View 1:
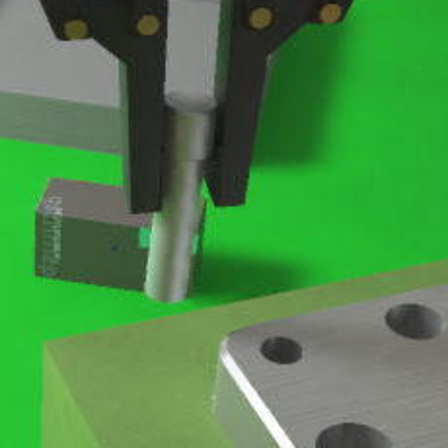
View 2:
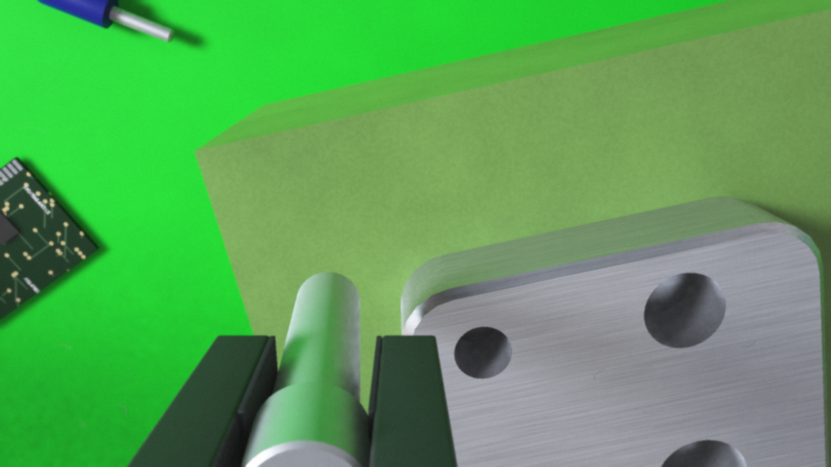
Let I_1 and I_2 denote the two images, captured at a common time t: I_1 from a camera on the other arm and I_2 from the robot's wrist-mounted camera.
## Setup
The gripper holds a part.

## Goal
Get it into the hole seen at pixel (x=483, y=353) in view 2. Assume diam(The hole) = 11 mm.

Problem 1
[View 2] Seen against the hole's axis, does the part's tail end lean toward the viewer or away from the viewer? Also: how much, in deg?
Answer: toward, 2 degrees

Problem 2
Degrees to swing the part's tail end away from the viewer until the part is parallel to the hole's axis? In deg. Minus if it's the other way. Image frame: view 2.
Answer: +2

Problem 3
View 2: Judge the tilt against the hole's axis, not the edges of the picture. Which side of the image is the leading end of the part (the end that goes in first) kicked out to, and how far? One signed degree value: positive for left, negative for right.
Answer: 3°

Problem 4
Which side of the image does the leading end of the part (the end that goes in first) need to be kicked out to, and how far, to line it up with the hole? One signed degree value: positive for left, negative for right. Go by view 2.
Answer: -3°

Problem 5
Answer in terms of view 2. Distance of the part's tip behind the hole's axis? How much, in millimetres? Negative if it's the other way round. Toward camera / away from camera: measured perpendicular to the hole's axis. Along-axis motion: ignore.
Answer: -16

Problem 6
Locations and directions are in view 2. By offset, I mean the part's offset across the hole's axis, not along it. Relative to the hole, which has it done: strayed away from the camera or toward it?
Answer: toward

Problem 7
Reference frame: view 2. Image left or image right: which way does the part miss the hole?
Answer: Image left

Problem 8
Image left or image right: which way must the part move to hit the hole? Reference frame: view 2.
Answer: Image right
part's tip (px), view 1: [165, 291]
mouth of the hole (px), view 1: [281, 350]
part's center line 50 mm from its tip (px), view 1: [189, 108]
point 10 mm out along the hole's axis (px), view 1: [286, 318]
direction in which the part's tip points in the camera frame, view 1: [-0.07, 0.78, 0.62]
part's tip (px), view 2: [328, 301]
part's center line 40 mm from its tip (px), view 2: [312, 434]
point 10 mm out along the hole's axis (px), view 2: [490, 380]
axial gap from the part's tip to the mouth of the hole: 9 mm
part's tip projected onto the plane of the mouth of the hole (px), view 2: [333, 280]
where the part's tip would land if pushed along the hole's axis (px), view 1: [162, 320]

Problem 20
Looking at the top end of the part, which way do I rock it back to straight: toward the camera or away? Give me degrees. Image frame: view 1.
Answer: Toward the camera, 3°

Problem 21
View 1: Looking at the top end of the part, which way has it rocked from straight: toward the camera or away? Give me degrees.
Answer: Away from the camera, 3°
